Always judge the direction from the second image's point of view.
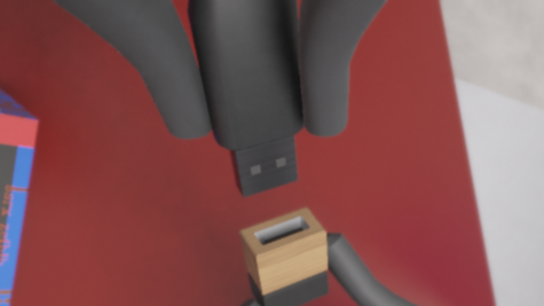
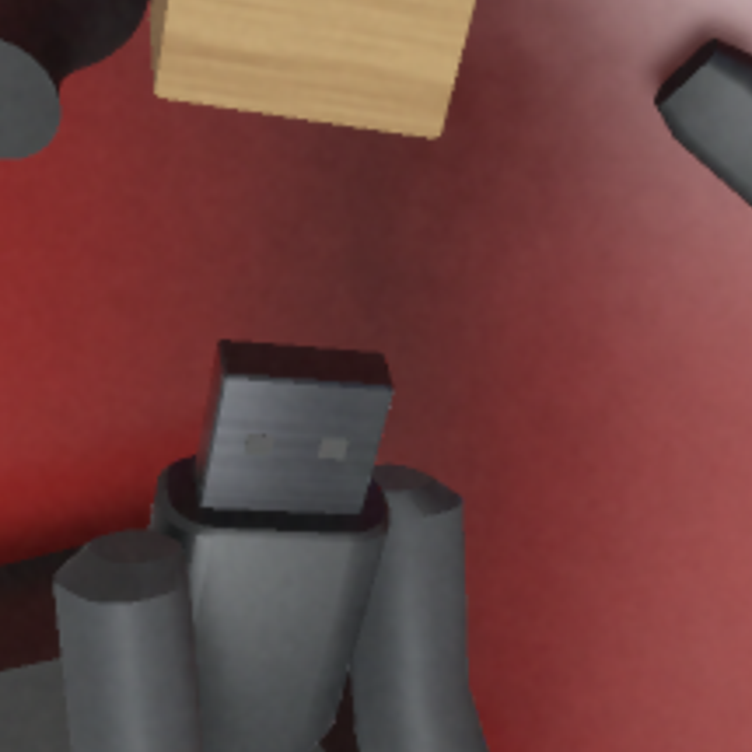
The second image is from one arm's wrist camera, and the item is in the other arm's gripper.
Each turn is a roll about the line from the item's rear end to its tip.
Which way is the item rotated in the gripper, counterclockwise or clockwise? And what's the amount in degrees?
clockwise, 25.2°
